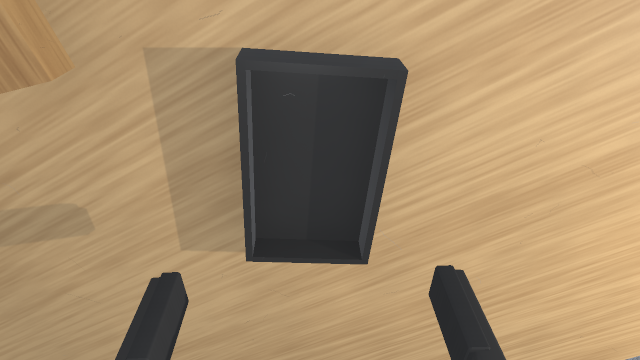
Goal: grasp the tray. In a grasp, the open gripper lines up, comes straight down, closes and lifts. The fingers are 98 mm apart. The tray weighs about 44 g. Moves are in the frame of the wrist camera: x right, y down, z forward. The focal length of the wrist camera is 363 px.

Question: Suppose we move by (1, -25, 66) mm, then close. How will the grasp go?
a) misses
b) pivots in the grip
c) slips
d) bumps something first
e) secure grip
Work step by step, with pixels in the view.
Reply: Open fingertips: (229, 209) and (399, 205)
Their height above the table: 6 mm
Way in: clear.
The fingers overlap it by 13 mm from their tips.
Width at the pads: 72 mm
Once gripped, the pads press on it head-on.
Weight: about 44 g
Center of mass: (313, 168), 27 mm horizontally from the middle of where it's gripped
The pads can hold that.
Answer: e
